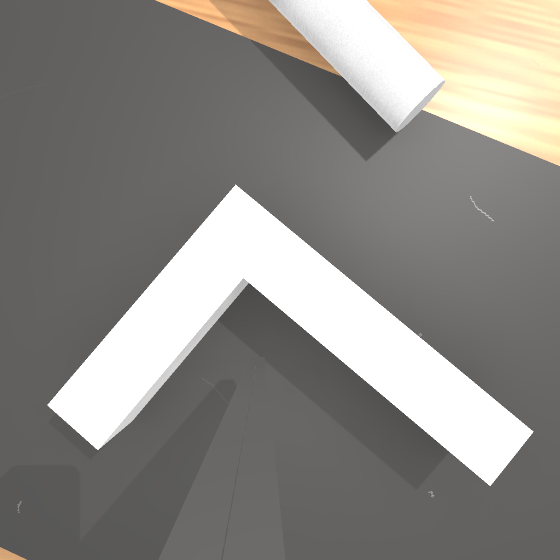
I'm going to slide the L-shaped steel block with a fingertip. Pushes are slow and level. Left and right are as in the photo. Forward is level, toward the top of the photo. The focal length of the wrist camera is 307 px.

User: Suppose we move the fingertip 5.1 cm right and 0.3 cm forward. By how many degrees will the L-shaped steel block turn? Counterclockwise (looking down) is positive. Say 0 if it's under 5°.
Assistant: 9
